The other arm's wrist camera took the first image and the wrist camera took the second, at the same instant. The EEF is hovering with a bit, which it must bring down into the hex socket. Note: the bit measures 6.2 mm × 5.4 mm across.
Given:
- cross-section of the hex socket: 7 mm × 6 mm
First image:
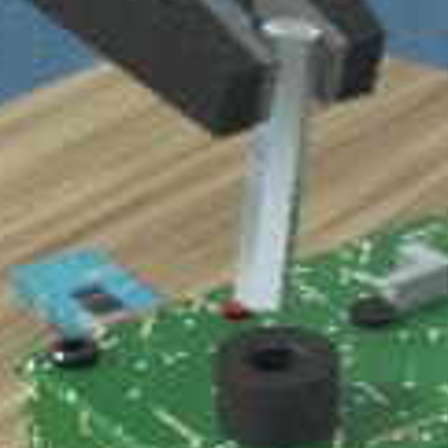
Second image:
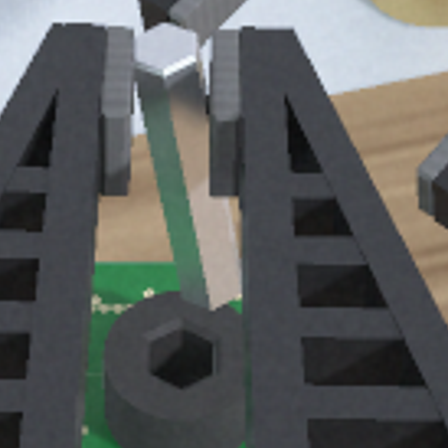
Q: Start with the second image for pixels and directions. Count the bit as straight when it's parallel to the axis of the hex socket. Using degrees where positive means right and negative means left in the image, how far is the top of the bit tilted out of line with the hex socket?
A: -9°
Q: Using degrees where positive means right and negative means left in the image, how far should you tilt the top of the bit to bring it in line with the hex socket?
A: 9°
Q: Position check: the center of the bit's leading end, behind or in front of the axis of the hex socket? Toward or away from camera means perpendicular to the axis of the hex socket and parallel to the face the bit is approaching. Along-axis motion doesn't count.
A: behind
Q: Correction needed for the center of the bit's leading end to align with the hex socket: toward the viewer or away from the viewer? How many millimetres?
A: toward, 1.6 mm
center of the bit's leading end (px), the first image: [261, 303]
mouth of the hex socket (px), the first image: [275, 356]
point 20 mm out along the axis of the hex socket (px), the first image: [268, 198]
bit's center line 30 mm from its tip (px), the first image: [290, 41]
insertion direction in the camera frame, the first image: [-0.02, 0.81, 0.59]
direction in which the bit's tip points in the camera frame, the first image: [-0.15, 0.84, 0.52]
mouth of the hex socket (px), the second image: [181, 353]
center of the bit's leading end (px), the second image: [212, 285]
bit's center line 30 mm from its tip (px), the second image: [166, 59]
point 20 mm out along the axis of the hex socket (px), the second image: [185, 219]
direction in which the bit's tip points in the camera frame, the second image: [0.13, 0.73, 0.67]
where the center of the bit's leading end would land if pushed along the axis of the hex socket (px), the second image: [210, 340]
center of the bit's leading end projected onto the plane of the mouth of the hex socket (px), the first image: [264, 368]
